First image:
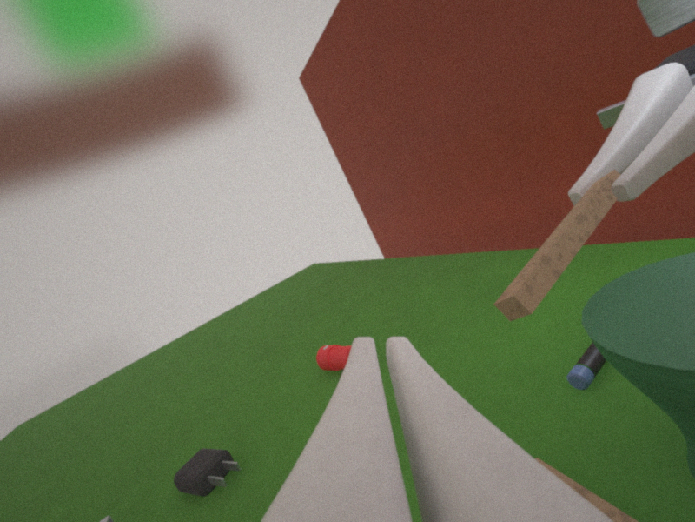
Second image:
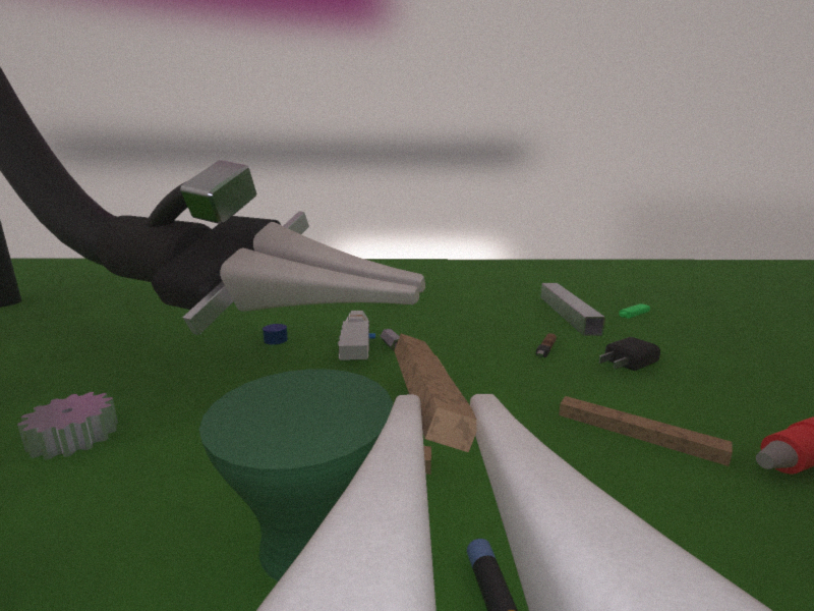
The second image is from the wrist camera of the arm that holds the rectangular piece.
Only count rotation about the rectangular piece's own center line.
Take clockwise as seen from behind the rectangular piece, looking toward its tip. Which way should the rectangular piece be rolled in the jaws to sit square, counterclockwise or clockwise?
Counterclockwise
